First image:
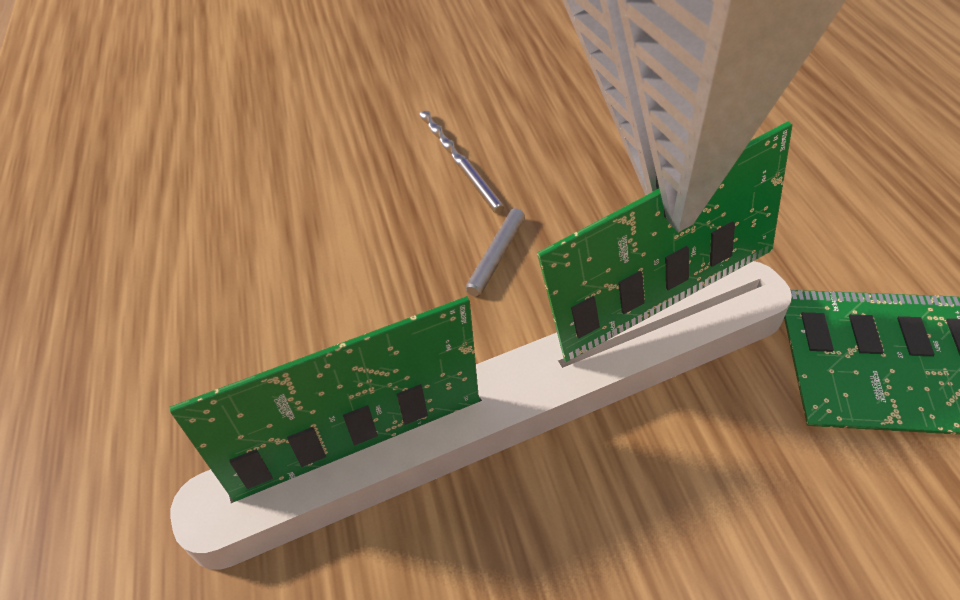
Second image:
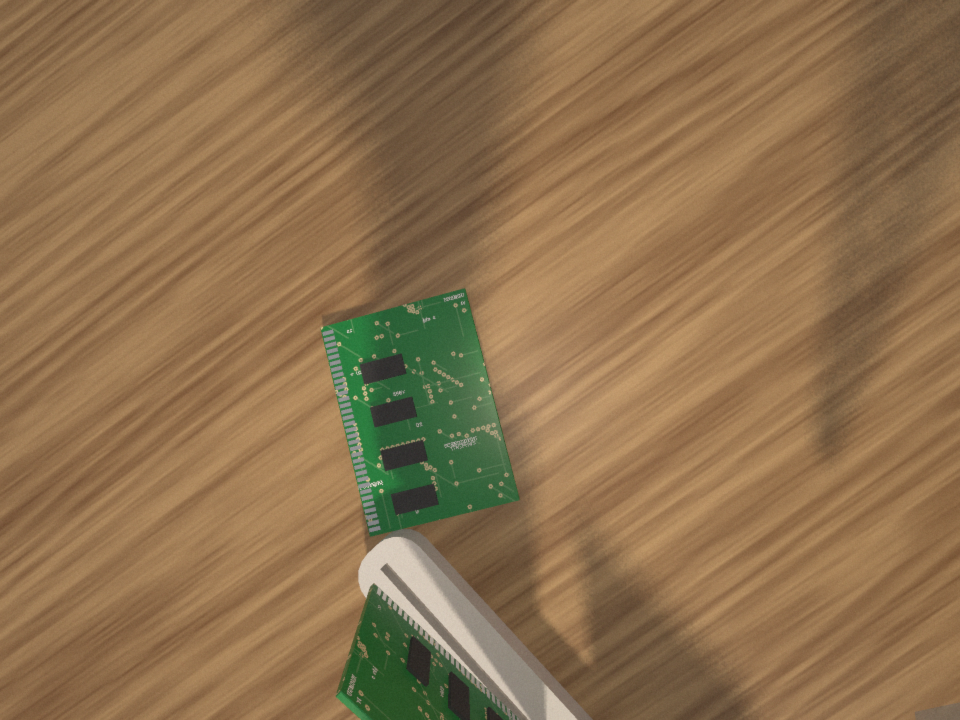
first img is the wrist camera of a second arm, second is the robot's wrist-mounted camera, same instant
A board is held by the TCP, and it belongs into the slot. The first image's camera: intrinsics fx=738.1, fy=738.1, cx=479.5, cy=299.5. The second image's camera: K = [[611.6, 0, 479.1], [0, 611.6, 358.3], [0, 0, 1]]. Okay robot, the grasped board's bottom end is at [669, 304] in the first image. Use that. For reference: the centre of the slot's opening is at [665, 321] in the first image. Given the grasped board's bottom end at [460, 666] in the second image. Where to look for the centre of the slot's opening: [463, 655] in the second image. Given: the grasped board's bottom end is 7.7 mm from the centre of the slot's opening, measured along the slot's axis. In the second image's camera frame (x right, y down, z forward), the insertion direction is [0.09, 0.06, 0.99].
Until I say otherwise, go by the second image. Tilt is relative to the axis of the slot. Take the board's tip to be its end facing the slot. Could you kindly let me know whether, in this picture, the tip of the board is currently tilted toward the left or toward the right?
The tip is tilted toward the left.

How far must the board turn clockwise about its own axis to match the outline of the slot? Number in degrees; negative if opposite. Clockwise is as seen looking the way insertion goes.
1

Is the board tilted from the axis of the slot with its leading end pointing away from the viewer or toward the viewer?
Toward

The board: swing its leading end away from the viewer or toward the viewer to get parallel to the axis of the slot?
Away

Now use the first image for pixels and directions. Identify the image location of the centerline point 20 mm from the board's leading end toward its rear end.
[668, 261]

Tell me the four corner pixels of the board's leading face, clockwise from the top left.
[567, 356], [765, 249], [768, 253], [570, 360]

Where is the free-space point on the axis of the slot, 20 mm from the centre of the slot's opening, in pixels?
[675, 275]

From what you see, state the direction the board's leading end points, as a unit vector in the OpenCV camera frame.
[0.22, 0.57, 0.80]

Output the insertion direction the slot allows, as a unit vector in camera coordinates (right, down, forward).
[0.05, 0.64, 0.77]

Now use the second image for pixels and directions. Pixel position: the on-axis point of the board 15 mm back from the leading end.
[460, 700]

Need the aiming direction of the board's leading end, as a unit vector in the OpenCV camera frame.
[-0.04, -0.07, 1.00]

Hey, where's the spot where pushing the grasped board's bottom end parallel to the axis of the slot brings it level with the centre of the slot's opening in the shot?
[463, 655]

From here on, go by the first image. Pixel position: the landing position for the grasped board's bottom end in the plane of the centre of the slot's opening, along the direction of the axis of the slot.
[665, 321]

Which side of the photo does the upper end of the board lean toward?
The left.

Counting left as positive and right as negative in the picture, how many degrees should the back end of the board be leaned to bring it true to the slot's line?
-8°
